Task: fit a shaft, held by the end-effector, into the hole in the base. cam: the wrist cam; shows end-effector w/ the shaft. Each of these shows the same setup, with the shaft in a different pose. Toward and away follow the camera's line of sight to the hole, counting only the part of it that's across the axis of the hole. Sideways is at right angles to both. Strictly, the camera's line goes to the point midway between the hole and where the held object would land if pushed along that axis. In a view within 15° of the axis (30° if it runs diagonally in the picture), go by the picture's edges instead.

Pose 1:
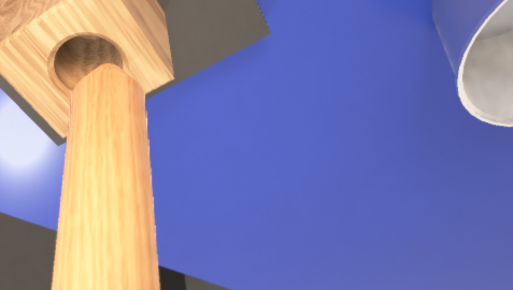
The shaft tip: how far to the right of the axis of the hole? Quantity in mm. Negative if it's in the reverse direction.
6.7
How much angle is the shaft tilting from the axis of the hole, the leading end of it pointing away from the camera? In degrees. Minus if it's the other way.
0.0

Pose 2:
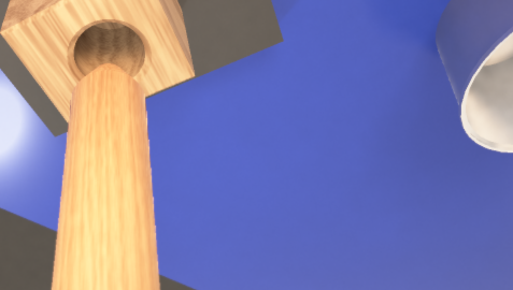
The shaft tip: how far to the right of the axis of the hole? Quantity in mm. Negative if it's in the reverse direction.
-0.2
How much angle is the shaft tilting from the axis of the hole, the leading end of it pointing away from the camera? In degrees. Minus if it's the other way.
0.0
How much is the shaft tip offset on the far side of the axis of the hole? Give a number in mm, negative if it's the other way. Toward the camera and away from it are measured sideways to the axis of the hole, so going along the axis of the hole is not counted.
5.5

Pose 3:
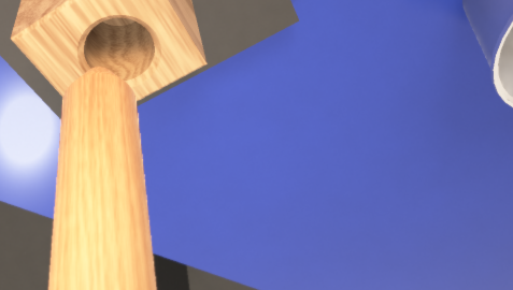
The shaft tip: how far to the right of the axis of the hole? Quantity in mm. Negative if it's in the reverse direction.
-6.4
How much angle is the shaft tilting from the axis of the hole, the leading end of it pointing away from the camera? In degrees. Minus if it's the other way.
0.7
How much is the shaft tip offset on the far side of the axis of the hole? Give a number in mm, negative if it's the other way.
7.2

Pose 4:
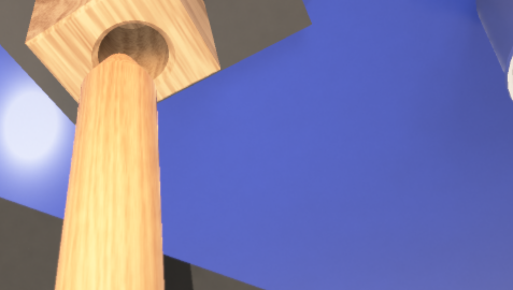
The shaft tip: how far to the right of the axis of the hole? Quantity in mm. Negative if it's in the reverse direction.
-4.5
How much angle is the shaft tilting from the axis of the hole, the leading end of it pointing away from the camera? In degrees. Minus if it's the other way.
-1.6
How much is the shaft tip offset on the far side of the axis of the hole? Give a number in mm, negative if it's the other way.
0.8

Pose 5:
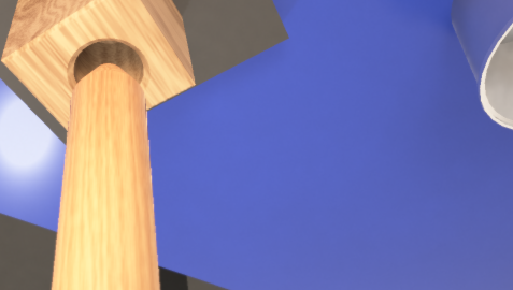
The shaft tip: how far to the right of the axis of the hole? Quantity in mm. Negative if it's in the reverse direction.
0.0
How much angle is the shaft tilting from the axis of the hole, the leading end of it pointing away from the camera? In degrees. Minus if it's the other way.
0.0
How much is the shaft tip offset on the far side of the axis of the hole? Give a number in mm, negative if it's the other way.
0.0

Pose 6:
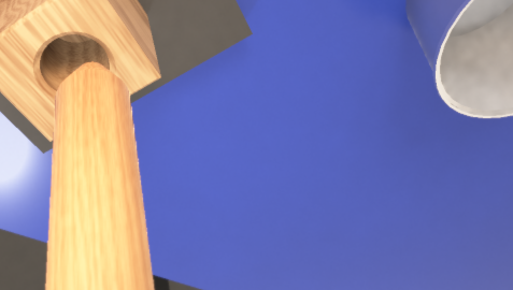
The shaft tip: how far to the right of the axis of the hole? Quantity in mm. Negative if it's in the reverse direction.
5.5
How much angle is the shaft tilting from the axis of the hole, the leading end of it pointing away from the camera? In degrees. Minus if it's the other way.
-2.2
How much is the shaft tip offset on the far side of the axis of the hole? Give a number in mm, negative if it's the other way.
-0.2

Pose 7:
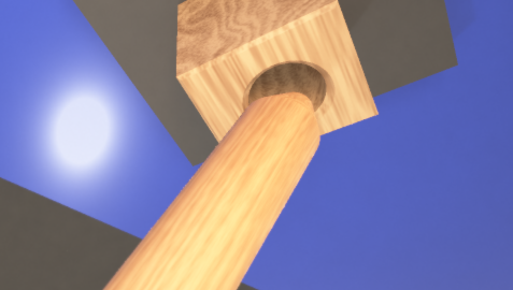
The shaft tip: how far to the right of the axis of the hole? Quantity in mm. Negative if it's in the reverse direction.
1.7
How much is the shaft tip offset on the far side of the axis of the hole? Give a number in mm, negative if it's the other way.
1.3

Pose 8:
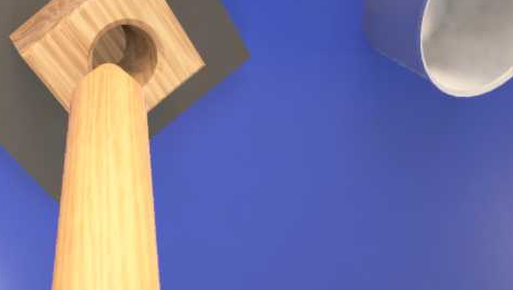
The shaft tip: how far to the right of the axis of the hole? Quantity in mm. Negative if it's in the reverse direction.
-7.5
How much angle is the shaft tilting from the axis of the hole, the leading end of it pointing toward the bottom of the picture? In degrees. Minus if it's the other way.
-21.6
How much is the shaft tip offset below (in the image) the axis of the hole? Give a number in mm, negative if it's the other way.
4.0
